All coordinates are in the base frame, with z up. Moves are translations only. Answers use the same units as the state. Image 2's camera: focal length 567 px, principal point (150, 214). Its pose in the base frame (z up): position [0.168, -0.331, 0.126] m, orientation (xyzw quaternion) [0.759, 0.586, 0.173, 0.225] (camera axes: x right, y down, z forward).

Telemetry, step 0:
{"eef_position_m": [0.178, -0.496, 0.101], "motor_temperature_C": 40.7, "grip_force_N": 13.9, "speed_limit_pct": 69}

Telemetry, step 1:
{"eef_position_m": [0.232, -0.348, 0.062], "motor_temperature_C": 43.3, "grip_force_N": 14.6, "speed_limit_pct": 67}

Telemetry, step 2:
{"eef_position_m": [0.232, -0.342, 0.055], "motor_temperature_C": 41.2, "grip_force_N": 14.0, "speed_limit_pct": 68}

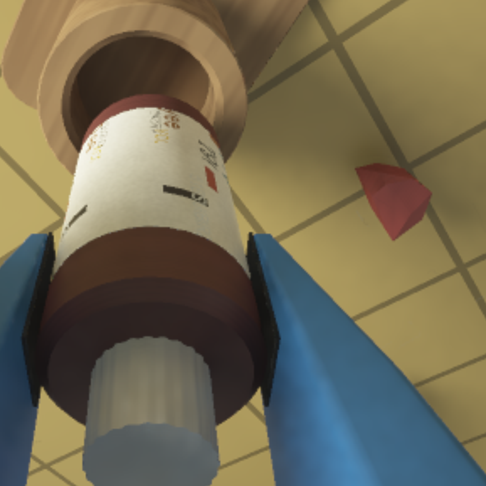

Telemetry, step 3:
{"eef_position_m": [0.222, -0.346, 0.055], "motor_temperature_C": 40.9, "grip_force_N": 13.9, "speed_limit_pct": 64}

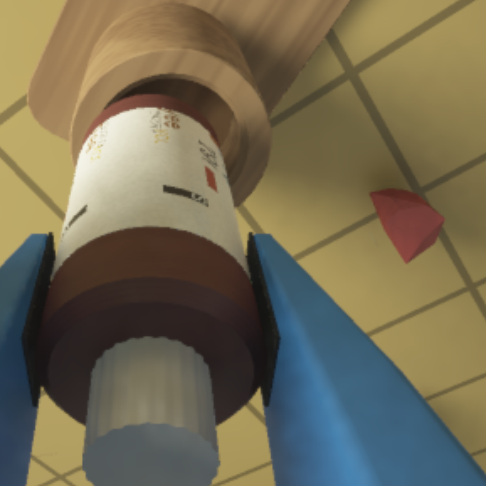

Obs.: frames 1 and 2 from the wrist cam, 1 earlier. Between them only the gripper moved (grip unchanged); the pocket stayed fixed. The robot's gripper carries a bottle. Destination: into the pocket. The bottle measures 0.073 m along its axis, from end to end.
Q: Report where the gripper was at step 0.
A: [0.178, -0.496, 0.101]
